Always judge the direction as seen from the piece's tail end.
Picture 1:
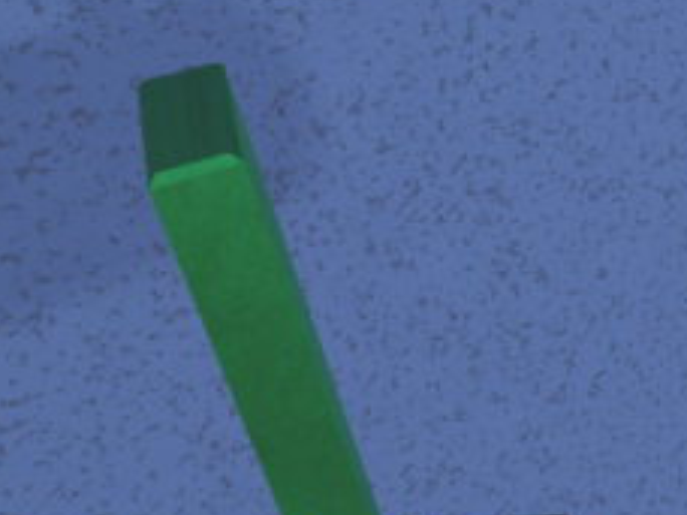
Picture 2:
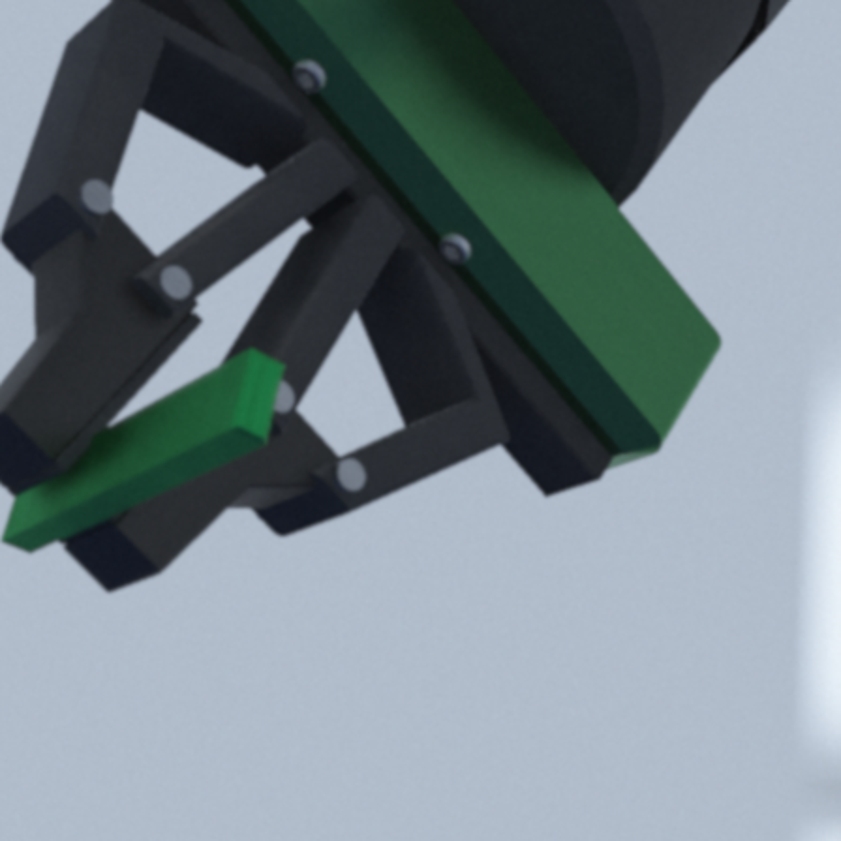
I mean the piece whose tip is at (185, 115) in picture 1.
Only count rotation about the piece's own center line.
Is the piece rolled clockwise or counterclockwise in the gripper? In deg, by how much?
Clockwise, 24°
